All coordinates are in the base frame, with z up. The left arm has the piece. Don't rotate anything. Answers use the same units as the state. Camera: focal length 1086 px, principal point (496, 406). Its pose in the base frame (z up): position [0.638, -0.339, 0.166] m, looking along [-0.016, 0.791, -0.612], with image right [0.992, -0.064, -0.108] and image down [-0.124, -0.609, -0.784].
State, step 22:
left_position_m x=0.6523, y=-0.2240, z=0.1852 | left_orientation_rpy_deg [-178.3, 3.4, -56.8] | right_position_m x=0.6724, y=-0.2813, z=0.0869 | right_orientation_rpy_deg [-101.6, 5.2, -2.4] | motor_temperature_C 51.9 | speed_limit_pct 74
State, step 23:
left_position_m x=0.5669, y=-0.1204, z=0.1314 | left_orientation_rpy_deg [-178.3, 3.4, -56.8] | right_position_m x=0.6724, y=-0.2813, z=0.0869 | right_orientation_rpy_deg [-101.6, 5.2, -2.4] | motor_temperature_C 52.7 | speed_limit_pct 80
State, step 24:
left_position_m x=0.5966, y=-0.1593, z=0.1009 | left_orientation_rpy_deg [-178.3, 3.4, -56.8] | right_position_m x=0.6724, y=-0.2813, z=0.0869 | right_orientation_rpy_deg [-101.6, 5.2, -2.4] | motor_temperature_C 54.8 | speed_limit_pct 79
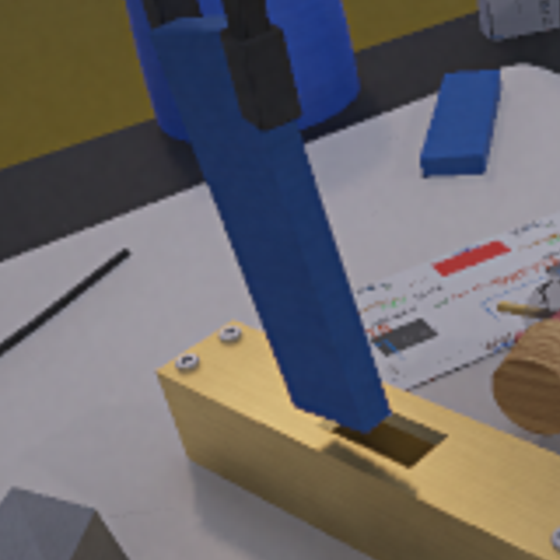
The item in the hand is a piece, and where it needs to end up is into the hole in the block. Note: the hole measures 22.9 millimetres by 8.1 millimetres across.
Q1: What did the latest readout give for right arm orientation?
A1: [-101.6, 5.2, -2.4]
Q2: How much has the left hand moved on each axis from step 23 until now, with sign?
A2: x=0.0297, y=-0.0389, z=-0.0305
